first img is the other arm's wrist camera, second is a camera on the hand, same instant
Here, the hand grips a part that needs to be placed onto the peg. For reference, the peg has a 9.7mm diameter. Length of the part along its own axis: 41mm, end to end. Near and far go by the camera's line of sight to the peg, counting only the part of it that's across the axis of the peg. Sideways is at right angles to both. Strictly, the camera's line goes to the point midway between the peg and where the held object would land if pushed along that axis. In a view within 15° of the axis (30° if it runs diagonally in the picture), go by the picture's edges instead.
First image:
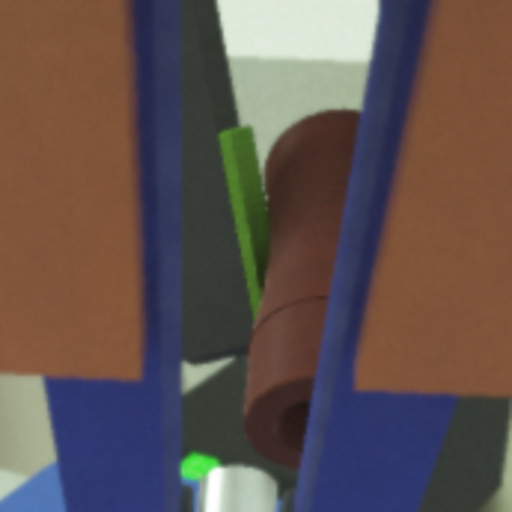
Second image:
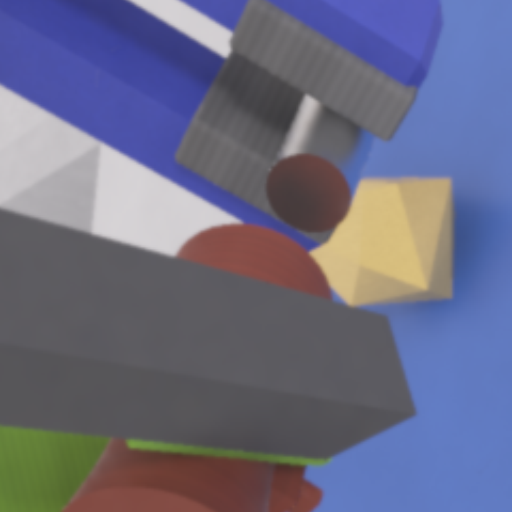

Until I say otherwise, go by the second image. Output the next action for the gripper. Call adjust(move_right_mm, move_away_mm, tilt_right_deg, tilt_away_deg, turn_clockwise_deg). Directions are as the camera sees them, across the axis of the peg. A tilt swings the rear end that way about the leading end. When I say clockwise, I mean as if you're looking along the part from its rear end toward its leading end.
adjust(1.5, -9.1, -2, -1, 0)
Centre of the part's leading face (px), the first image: [317, 427]
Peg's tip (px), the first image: [238, 489]
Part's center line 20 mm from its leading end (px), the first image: [325, 298]
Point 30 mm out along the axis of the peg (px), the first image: [255, 287]
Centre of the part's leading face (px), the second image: [251, 294]
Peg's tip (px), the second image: [308, 194]
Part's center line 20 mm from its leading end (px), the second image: [210, 411]
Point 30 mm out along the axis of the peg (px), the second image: [242, 354]
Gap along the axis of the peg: 9.0 mm
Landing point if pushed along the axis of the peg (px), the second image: [270, 251]
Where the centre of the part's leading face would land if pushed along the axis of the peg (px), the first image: [313, 490]
